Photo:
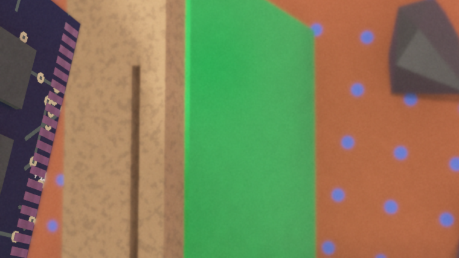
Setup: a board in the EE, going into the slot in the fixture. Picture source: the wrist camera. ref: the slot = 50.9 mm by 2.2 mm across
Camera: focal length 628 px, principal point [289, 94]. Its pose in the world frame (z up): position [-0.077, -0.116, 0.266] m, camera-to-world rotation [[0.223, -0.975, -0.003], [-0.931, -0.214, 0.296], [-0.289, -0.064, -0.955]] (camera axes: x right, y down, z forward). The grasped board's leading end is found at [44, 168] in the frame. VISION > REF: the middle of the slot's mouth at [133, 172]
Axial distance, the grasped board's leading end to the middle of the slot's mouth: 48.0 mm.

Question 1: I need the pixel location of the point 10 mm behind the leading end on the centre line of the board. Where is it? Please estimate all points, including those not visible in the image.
[0, 150]
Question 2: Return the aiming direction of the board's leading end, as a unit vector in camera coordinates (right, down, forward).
[0.27, 0.36, 0.89]
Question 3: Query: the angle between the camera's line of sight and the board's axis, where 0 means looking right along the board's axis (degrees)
40°
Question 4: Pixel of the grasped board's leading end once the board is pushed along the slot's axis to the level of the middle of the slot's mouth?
[182, 158]
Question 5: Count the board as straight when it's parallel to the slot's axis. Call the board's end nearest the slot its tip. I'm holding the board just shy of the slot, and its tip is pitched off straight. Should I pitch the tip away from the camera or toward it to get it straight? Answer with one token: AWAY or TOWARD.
TOWARD
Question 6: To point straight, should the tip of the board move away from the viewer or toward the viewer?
toward
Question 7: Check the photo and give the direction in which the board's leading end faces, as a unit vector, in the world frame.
[-0.29, -0.06, -0.95]
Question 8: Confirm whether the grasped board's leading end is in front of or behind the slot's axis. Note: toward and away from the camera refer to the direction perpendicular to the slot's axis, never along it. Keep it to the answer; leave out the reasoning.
In front
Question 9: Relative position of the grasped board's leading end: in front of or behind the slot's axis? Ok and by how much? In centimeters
In front, 1.30 cm
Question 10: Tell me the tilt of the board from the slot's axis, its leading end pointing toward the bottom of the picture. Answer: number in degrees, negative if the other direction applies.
17
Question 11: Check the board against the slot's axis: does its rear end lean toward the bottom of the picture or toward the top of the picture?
Up
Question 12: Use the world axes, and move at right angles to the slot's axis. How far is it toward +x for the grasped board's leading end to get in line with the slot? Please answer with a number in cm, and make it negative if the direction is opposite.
-0.64
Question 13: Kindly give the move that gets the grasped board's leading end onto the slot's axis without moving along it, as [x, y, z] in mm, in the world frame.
[-6.4, 11.5, 0.0]
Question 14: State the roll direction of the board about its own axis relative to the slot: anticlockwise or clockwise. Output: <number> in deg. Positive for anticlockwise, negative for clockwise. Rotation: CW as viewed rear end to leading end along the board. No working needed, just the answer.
-1
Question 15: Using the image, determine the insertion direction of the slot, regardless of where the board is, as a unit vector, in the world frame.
[0.00, 0.00, -1.00]
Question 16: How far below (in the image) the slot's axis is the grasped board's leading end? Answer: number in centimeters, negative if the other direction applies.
-0.23
